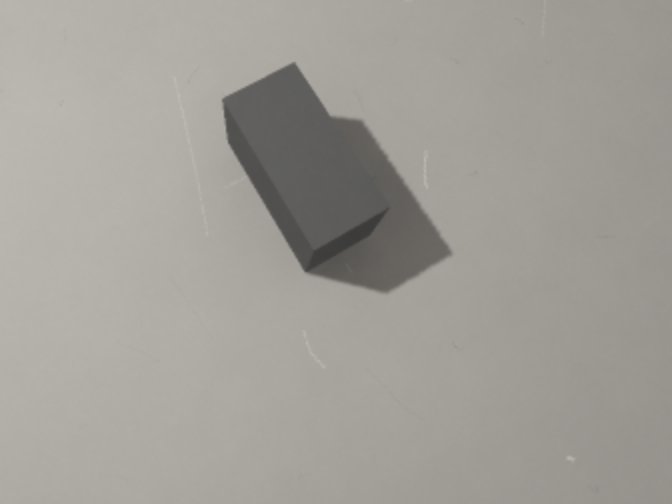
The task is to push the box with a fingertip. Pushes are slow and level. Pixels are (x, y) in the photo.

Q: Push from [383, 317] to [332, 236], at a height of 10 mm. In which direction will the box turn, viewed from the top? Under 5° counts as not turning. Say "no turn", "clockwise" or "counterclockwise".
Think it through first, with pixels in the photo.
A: In the photo, it goes mostly up.
The center of mass is at [299, 170]. Projected to the push's height, it's at [298, 181].
The push's line passes through the center of mass.
Pushing up, through the center of mass, slides it with almost no turn.
Answer: no turn
